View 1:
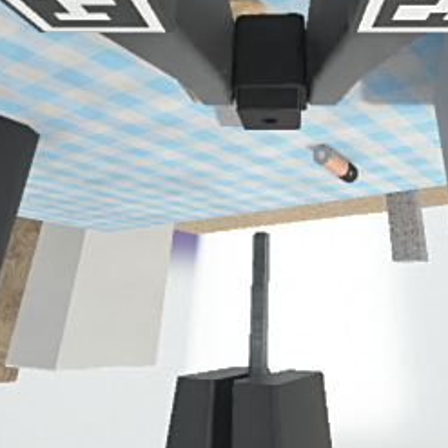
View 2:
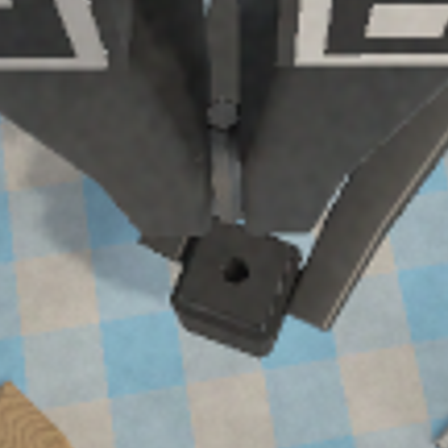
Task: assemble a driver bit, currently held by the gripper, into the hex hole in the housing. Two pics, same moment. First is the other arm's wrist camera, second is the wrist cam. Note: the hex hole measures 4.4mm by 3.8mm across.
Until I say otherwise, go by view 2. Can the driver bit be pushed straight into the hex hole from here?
No. Shift the driver bit 2 mm down in the image. Then push it straight in.
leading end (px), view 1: (261, 232)
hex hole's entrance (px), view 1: (270, 121)
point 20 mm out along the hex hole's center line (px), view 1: (268, 211)
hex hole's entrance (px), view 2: (235, 270)
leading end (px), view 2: (231, 212)
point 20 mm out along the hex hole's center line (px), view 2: (232, 239)
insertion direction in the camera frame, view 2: [-0.03, 0.30, 0.95]
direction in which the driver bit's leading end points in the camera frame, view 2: [-0.04, 0.30, 0.95]
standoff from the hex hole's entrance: 24 mm
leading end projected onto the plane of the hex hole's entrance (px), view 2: (235, 254)
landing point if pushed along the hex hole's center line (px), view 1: (264, 117)
